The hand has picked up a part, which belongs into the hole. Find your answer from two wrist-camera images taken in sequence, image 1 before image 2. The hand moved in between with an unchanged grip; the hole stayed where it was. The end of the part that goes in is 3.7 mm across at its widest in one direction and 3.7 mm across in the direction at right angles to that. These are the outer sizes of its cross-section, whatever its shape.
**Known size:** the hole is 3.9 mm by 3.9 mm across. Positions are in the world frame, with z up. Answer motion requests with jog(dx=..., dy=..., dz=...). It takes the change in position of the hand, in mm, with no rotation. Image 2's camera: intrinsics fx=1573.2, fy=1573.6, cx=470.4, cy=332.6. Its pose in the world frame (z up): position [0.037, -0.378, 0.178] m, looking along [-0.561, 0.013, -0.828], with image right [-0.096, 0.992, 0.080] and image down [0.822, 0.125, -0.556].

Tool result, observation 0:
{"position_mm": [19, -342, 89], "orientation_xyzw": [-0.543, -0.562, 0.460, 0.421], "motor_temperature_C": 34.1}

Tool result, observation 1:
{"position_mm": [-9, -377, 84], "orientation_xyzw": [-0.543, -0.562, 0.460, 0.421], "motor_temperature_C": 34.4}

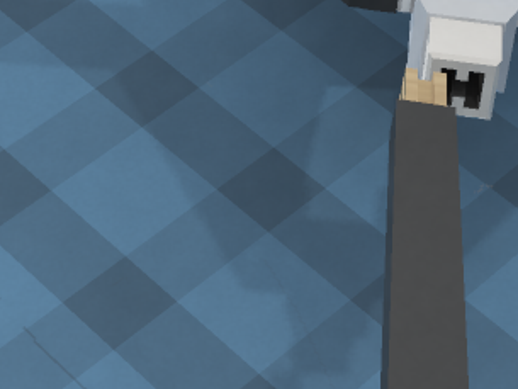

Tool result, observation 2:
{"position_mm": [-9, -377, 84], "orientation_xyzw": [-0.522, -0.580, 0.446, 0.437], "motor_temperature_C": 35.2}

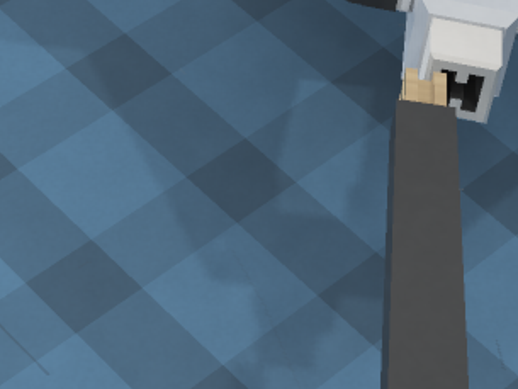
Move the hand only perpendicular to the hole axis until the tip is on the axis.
jog(dx=0, dy=3, dz=-2)
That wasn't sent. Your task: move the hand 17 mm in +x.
jog(dx=17, dy=0, dz=0)
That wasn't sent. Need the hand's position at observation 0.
[19, -342, 89]
